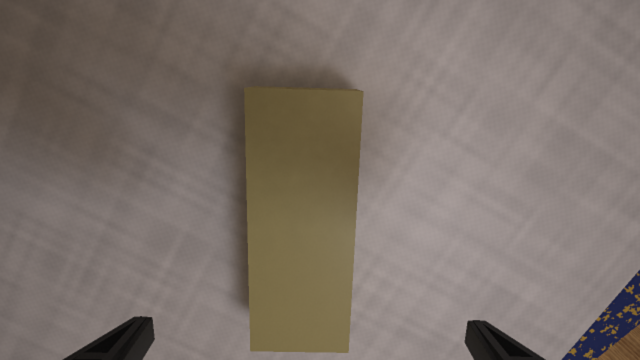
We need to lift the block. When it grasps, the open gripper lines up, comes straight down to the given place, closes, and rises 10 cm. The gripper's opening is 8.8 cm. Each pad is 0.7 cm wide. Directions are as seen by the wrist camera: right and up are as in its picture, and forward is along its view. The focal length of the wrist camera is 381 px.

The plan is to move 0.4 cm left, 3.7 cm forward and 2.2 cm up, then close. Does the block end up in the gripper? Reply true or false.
false

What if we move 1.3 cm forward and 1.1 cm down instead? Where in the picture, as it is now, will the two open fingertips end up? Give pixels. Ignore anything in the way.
(172, 347) and (449, 350)

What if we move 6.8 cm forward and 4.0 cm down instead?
(218, 356) and (409, 358)

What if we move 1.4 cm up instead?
(154, 279) and (465, 283)

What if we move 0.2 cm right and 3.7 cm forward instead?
(201, 289) and (432, 292)
